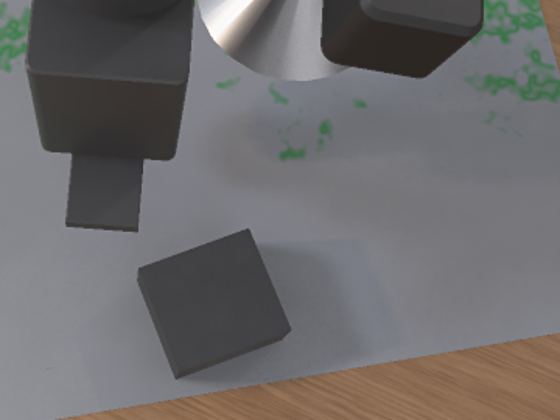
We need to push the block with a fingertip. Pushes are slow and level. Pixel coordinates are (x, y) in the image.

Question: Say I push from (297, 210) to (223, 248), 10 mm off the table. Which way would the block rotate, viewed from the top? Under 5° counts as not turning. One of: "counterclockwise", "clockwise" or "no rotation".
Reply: counterclockwise
